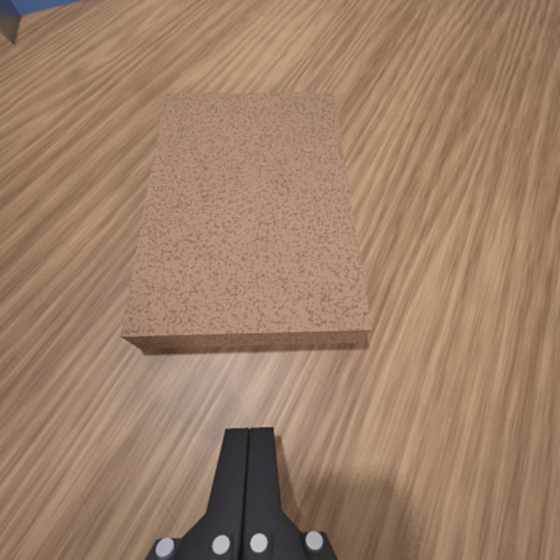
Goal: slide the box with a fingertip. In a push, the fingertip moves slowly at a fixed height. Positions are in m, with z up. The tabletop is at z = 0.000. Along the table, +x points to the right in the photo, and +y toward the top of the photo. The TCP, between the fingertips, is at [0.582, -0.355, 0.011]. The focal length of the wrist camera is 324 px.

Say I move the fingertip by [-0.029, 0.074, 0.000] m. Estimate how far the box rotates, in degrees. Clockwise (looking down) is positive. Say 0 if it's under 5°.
10

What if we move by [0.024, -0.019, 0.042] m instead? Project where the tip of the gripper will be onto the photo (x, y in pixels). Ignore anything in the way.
[327, 527]

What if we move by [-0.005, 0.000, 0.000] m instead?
[237, 445]

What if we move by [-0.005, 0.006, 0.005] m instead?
[237, 429]

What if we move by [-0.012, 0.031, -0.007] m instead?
[229, 371]

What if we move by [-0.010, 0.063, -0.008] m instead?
[237, 307]
